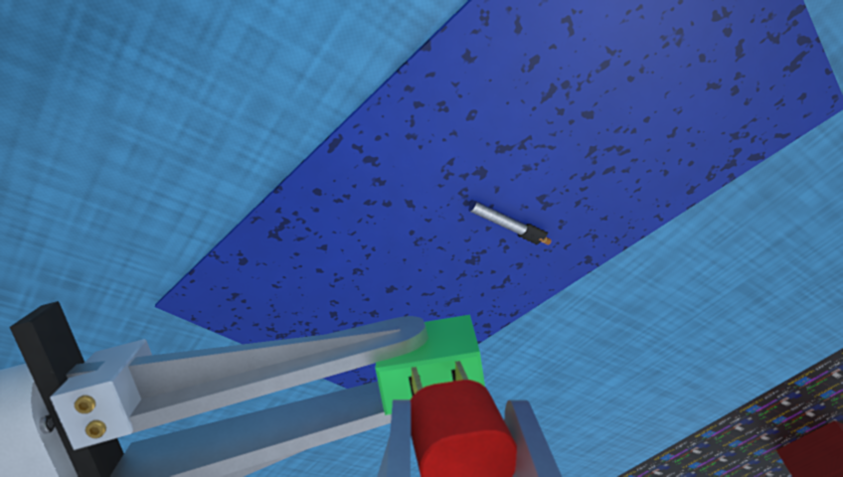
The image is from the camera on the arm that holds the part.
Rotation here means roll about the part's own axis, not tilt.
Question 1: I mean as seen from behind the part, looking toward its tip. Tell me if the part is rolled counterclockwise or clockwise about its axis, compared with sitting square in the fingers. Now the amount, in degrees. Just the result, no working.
4 degrees counterclockwise
